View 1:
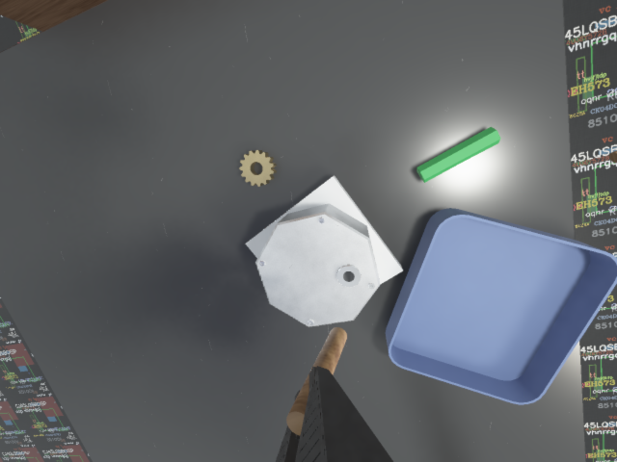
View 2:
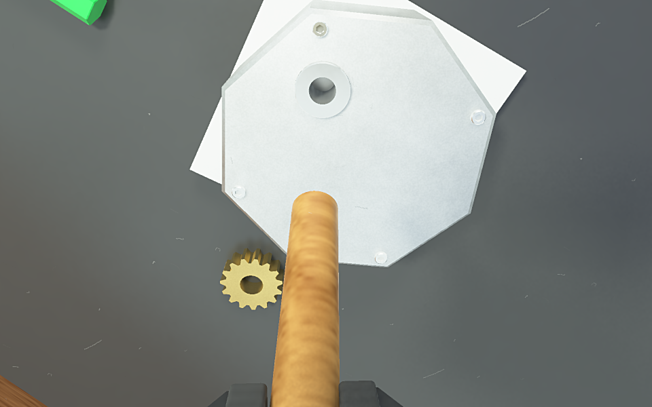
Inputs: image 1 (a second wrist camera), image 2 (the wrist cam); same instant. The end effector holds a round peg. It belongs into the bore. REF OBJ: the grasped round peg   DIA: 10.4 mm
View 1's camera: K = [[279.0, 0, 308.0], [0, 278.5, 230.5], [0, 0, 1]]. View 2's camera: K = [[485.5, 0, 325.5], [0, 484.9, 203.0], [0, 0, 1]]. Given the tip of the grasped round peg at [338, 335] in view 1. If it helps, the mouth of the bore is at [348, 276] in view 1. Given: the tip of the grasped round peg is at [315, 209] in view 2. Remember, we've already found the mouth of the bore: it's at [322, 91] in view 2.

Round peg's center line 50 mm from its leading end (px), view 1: [312, 394]
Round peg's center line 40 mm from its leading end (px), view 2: [306, 365]
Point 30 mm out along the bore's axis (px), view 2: [321, 112]
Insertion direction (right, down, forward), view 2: [0.01, -0.45, 0.89]
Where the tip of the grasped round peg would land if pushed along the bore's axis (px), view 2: [321, 103]
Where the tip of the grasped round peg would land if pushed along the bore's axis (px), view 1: [344, 273]
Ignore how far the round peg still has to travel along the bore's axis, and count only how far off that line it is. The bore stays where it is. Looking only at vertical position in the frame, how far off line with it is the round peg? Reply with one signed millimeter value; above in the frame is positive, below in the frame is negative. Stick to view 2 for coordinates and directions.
-4.9 mm
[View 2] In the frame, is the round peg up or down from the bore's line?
It's down from the line in the frame.
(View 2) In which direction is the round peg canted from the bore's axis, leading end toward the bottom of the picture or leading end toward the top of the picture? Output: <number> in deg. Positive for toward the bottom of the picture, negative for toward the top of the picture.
-11
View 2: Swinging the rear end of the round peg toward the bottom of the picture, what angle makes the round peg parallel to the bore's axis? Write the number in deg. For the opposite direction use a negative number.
-11
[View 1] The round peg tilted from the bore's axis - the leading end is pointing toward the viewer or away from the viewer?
Away
